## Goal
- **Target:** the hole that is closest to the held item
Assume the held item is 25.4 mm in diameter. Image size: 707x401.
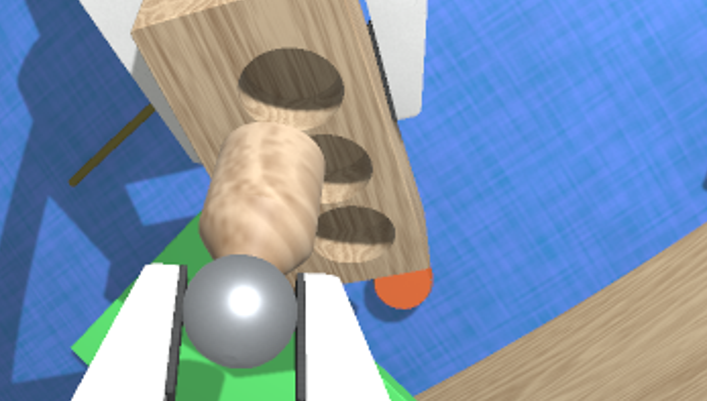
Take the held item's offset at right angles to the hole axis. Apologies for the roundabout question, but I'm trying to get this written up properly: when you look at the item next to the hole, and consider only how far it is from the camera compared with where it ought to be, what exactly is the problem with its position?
It's too far from the camera
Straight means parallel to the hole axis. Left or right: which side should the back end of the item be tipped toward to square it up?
Right
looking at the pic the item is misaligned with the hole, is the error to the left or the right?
to the left
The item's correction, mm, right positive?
3.2 mm
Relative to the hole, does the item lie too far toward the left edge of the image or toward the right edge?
It lies too far toward the left edge.
